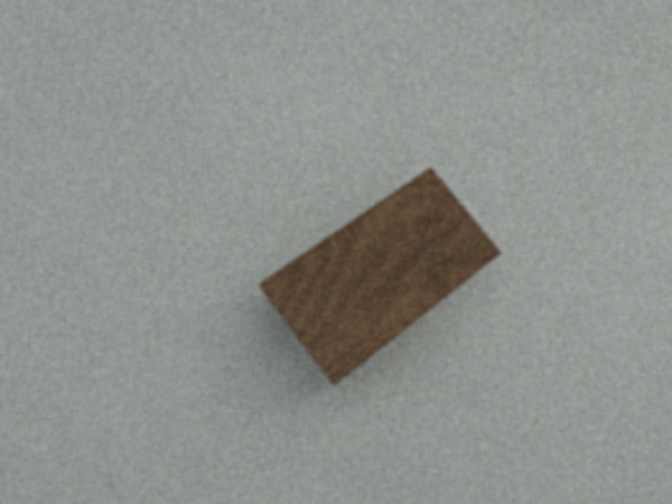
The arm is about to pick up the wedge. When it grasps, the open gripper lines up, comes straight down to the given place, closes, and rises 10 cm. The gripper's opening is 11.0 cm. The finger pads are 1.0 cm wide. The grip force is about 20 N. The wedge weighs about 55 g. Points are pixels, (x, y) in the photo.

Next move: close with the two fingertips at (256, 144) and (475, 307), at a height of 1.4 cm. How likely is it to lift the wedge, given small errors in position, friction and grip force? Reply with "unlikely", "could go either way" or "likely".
likely
